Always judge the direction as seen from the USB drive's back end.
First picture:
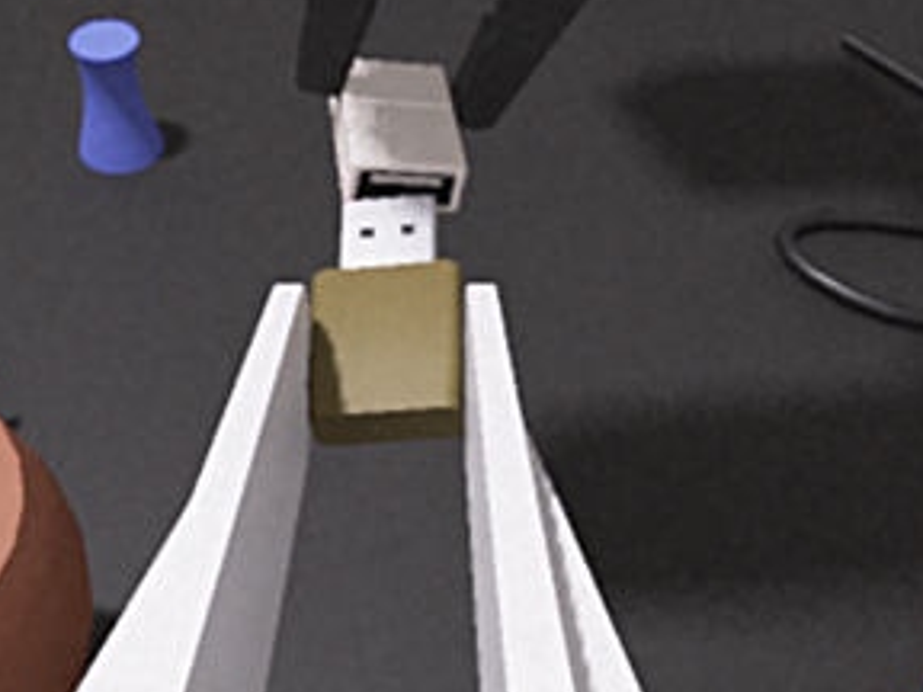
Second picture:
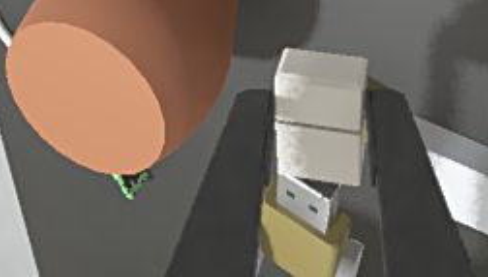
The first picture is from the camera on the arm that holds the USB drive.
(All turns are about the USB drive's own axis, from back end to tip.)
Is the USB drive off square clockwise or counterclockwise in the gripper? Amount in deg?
8° counterclockwise

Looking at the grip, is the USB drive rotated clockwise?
No
